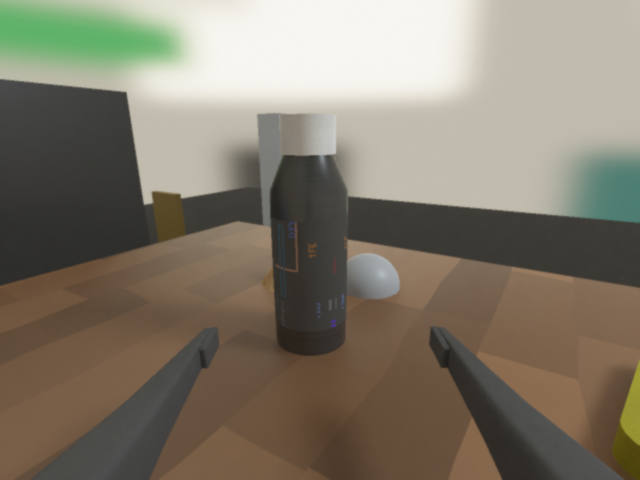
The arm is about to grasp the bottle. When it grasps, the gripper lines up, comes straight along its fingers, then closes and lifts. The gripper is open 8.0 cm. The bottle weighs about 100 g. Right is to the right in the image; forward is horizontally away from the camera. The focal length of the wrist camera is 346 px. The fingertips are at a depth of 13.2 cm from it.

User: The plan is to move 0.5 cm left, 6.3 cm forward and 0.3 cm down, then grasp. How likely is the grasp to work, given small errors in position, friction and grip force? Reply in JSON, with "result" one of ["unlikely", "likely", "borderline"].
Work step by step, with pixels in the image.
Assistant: Open fingertips: (241, 278) and (384, 277)
Their height above the table: 3.9 cm
Way in: clear.
The fingers overlap it by 1.7 cm from their tips.
Width at the pads: 4.0 cm
Once gripped, the pads press on it about 15° from head-on.
Weight: about 100 g
Center of mass: (309, 247)
The pads can hold that.
Answer: {"result": "likely"}

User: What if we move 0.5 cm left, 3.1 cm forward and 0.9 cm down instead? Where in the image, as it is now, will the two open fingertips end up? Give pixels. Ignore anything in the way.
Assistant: (228, 316) and (396, 316)

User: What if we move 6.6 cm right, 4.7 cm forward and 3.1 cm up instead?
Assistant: (376, 224) and (542, 223)

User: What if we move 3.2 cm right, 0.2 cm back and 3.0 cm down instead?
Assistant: (304, 403) and (504, 403)

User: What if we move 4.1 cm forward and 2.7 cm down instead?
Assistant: (245, 338) and (401, 337)

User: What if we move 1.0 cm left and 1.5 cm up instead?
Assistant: (187, 300) and (404, 299)

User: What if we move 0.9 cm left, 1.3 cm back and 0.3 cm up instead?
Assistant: (180, 348) and (414, 348)
